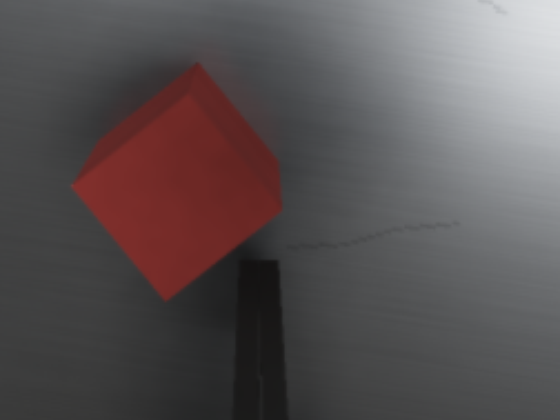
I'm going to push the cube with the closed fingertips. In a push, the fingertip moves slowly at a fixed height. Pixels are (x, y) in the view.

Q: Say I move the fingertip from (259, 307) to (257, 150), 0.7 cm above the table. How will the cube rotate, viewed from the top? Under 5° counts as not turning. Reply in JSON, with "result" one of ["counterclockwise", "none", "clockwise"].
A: {"result": "counterclockwise"}
